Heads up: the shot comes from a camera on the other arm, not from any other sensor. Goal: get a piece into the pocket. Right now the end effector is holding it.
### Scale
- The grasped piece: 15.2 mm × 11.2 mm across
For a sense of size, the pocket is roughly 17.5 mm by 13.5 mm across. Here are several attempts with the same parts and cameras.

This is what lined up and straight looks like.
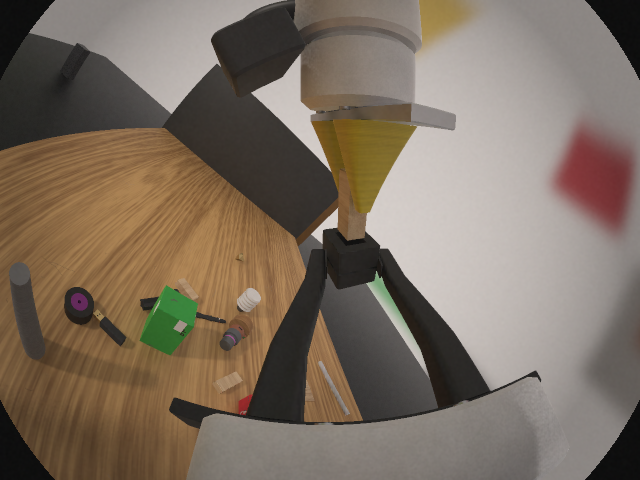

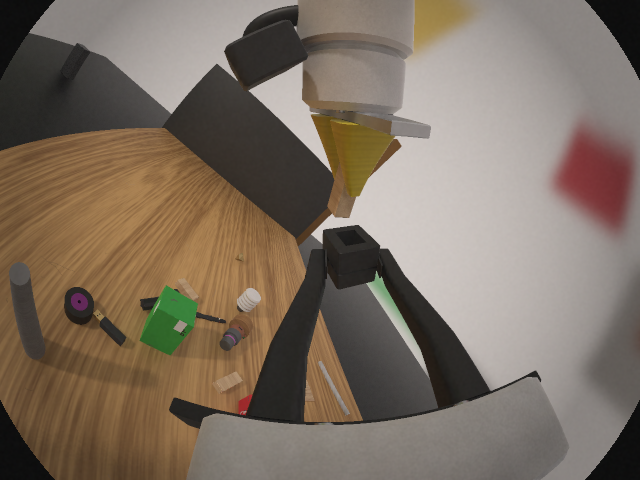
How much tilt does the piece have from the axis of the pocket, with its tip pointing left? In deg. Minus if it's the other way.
14
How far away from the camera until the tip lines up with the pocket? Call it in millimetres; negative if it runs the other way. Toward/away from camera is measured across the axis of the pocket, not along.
-25
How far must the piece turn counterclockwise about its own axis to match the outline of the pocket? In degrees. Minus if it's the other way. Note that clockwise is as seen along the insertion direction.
-1
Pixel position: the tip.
(337,212)
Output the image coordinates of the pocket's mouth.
(350,237)
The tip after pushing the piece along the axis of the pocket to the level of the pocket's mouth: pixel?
(337,219)
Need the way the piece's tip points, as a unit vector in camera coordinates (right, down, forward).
[-0.23, 0.81, 0.54]

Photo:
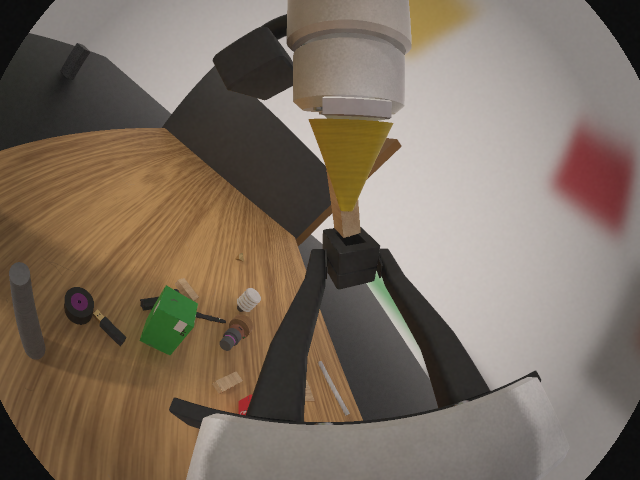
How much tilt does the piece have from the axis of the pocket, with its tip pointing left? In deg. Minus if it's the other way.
-8
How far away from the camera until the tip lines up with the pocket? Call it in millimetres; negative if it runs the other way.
-4
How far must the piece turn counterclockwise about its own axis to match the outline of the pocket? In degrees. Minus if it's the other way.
-1
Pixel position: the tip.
(347,230)
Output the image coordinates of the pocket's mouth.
(350,237)
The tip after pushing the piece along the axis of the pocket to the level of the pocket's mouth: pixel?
(346,234)
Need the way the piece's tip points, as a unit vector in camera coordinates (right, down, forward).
[0.14, 0.86, 0.50]

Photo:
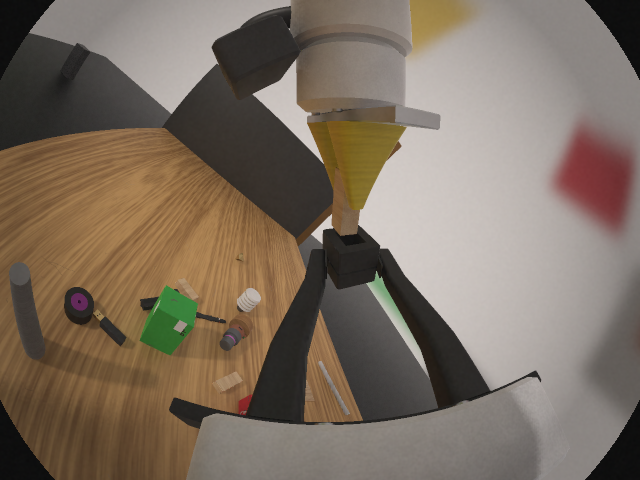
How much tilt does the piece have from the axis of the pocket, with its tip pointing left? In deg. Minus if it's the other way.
3
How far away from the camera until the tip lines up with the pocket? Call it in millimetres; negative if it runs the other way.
-6
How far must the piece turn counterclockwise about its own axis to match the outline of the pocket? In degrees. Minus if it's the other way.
-1
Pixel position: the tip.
(343,229)
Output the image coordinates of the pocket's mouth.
(350,237)
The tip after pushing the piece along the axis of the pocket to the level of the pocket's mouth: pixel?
(343,232)
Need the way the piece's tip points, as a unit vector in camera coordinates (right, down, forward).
[-0.04, 0.87, 0.49]

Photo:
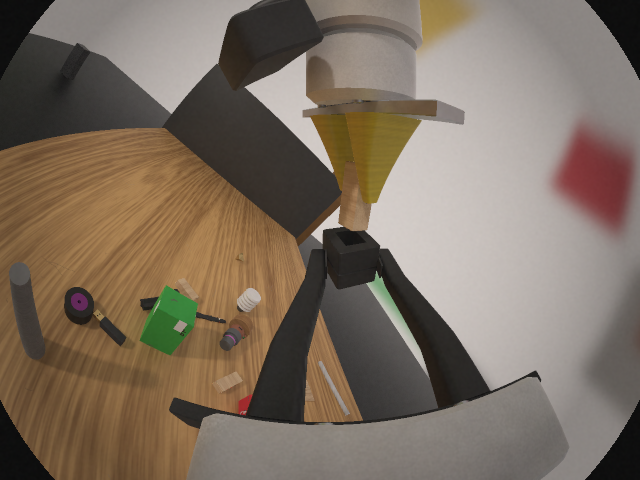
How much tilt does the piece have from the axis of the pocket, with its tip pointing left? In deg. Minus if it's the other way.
4
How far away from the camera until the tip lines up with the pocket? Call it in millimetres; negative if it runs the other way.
-2
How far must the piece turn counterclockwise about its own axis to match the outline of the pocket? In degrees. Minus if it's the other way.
-10
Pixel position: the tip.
(352,227)
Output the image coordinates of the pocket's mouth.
(350,237)
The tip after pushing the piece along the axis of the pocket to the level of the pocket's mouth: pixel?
(351,236)
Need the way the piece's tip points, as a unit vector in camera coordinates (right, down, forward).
[-0.09, 0.93, 0.37]

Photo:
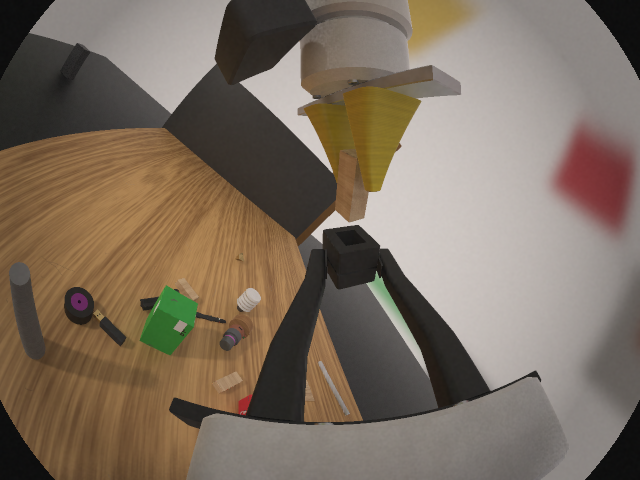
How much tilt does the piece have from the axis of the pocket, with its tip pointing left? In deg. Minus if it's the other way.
4
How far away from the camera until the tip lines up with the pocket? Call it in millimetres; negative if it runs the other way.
-5
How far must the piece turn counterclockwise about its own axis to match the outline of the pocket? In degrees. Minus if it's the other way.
-11
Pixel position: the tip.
(349,214)
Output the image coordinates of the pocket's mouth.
(350,237)
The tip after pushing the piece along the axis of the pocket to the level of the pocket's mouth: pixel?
(348,233)
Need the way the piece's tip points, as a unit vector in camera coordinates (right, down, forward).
[-0.04, 0.77, 0.64]
